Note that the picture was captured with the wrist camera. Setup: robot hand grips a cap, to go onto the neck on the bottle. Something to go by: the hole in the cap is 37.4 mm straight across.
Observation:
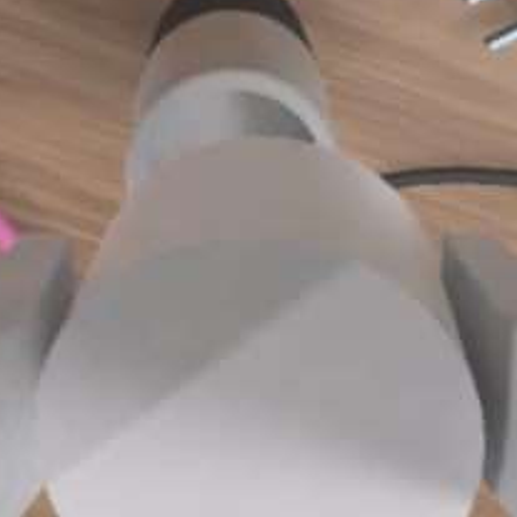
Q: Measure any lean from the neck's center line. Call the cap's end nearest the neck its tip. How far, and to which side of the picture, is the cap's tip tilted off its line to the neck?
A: 5° to the right
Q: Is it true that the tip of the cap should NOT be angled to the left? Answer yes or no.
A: no
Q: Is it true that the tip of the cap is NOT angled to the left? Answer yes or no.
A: yes
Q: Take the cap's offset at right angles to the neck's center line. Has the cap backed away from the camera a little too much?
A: No
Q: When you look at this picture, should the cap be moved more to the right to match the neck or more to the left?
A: left
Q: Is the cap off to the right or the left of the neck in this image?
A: The right
